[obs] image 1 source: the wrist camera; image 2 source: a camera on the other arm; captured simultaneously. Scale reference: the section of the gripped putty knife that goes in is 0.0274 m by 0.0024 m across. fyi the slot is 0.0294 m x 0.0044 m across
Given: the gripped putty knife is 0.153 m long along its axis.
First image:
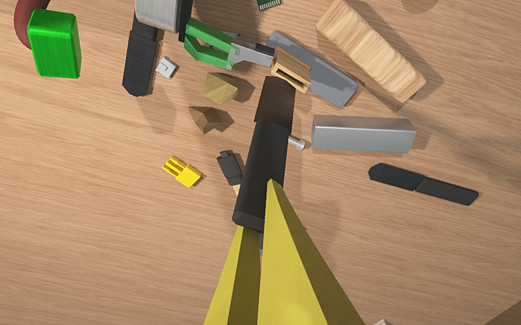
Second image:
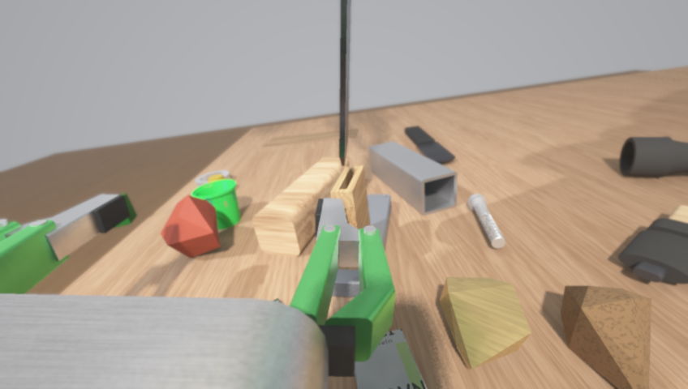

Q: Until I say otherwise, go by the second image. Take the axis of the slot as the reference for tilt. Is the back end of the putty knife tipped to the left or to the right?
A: right
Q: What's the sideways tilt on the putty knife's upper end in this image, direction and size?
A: Right, 8°
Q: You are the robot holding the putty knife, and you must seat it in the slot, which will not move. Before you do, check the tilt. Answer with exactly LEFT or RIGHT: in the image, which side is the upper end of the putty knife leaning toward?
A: RIGHT
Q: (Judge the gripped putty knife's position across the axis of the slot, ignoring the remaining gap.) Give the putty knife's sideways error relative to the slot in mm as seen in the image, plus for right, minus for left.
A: -1 mm
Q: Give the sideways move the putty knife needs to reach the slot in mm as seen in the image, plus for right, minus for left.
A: +1 mm
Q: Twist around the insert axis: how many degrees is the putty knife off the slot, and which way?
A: 8°, counterclockwise
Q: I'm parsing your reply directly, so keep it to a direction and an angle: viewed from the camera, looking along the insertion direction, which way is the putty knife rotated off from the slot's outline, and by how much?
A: counterclockwise 8°
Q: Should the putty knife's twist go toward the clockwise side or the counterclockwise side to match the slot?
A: clockwise
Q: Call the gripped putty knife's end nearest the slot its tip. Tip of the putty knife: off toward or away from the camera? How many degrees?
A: Away, 2°
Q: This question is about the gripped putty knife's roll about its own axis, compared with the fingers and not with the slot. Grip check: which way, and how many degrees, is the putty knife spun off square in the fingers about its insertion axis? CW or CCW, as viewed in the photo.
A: CCW 18°
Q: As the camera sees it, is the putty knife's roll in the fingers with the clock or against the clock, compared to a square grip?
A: against the clock
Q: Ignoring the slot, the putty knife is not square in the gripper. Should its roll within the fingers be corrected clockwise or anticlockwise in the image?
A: Clockwise
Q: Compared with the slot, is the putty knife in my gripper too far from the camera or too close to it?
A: It's too close to the camera.
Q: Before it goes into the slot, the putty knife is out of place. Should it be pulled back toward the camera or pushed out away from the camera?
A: Pushed out
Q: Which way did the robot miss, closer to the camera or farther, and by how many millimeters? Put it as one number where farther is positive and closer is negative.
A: -9 mm
